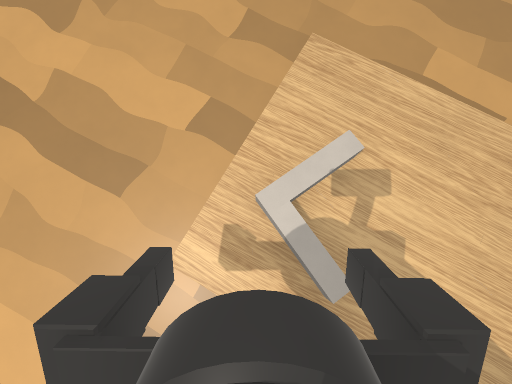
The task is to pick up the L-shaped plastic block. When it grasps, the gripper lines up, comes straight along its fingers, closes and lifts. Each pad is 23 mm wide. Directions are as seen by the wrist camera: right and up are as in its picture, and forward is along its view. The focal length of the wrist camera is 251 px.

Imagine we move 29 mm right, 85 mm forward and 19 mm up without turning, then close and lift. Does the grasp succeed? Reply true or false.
true
